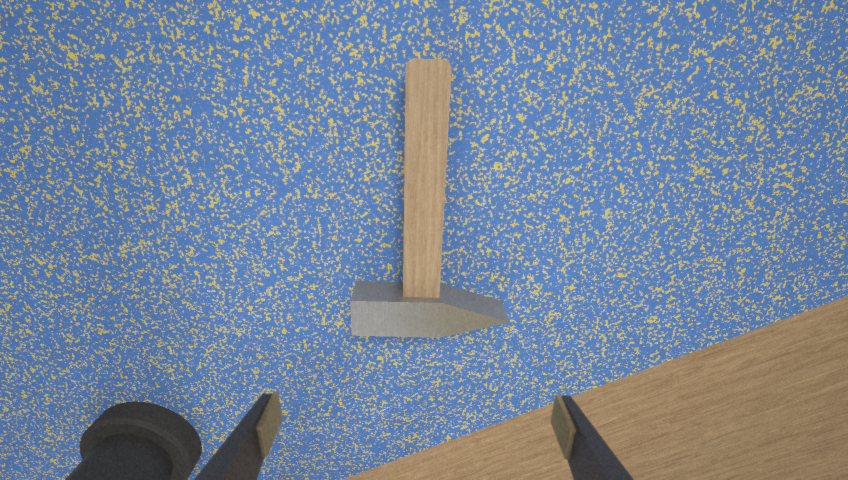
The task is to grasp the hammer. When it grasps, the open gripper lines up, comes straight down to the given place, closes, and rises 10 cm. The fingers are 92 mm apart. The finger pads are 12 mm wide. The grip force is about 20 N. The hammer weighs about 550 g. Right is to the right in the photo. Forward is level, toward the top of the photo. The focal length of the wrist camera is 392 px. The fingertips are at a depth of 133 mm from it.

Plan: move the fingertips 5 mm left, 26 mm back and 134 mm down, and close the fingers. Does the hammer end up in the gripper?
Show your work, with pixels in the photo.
Open fingertips: [343, 282] and [479, 284]
Their height above the table: 18 mm
Way in: clear.
The fingers overlap it by 3 mm from their tips.
Width at the pads: 25 mm
Once gripped, the pads press on it head-on.
Weight: about 550 g
Center of mass: [416, 299], 16 mm horizontally from the middle of where it's gripped
The pads can hold that.
Answer: Yes.

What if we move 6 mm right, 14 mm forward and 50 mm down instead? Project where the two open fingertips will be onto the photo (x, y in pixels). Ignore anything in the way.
[327, 293] and [534, 295]

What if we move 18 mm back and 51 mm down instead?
[321, 352] and [515, 353]

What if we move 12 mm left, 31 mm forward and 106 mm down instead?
[314, 216] and [478, 218]
